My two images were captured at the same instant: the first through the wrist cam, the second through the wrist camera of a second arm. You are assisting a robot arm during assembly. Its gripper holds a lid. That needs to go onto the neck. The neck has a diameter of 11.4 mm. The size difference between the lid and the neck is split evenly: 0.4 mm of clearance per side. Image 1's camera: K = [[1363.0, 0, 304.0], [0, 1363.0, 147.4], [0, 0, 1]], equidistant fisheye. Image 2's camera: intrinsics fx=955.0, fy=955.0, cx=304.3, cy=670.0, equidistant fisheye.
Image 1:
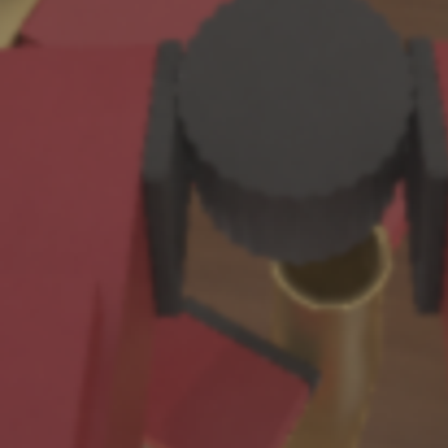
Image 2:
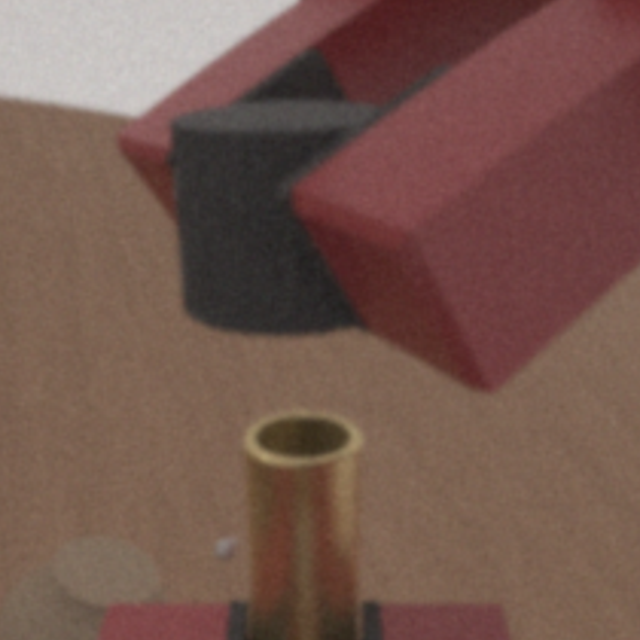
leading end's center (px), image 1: [296, 163]
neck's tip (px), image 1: [331, 251]
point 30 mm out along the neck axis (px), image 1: [339, 134]
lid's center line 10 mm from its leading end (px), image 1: [295, 117]
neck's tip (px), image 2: [302, 436]
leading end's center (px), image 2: [288, 299]
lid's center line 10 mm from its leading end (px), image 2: [285, 186]
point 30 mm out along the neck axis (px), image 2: [300, 123]
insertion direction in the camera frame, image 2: [0.01, 0.76, 0.66]
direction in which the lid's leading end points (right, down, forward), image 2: [0.02, 0.75, 0.66]
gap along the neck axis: 15.4 mm
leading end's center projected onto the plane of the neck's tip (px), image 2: [290, 457]
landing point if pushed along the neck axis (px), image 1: [296, 219]
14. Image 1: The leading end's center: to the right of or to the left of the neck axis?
left
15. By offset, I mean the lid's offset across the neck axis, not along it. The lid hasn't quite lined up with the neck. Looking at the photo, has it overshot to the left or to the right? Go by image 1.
It has overshot to the left.
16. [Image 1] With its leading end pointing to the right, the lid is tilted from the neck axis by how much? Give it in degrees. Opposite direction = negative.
0
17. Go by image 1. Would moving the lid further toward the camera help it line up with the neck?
Yes
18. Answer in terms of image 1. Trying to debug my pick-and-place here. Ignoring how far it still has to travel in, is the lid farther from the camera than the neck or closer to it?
Farther
